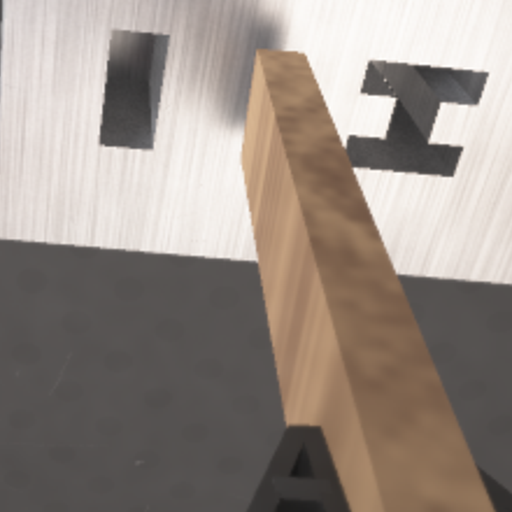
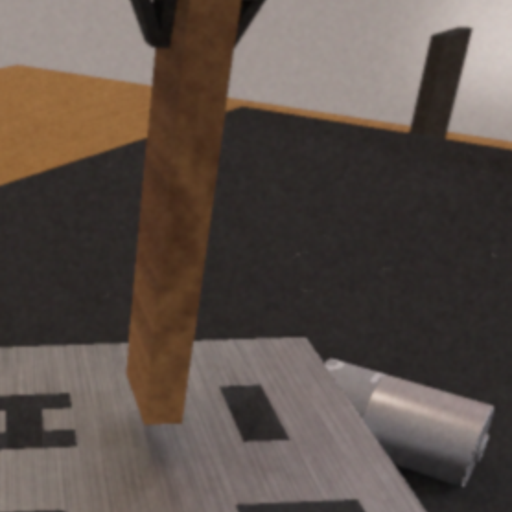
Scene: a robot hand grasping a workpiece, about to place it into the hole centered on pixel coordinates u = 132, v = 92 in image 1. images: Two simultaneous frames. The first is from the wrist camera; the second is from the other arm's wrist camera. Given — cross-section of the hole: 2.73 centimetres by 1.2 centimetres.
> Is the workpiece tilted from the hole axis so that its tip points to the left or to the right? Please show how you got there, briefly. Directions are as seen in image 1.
Tip at (271, 107)
50 mm back along its center line: (312, 257)
If it were straight, that would be at (324, 259)
The difference has a component of 12.1 px to the left
At about 6.87 px/mm, that's 12.1 / 6.87 = 1.8 mm
Its back end leans asin(1.8 / 50) = 2° that way, so its tip points to the right
So: right
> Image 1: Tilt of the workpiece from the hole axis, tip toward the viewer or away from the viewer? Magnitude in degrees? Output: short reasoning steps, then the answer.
If it were straight, the workpiece would be seen about 28° from end-on
It's seen about 27° from end-on
Its back end leans 28 - 27 = 1° toward the viewer, so its tip points away from the viewer
So: 1° away
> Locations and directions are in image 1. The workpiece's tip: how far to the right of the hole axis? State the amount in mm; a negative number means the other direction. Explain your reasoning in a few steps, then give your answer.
Tip at (271, 107), hole at (132, 92)
Gap along the axis ≈ 7.9 mm
Pushed straight in, it lands at (265, 90)
Its miss has a component of 131.0 px to the right
Scale that way ≈ 4.75 px/mm
Offset = 131.0 / 4.75 = 27.6 mm
So: 27.6
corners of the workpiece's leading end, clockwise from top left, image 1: (256, 48), (305, 52), (285, 161), (240, 158)
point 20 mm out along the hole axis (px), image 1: (133, 137)
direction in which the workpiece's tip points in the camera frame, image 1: [0.03, -0.45, 0.89]
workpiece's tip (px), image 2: (152, 397)
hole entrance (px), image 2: (252, 411)
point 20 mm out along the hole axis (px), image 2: (262, 345)
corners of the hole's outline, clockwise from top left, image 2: (218, 386), (261, 384), (290, 440), (243, 441)
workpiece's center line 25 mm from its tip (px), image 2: (162, 308)
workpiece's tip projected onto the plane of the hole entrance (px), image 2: (151, 423)
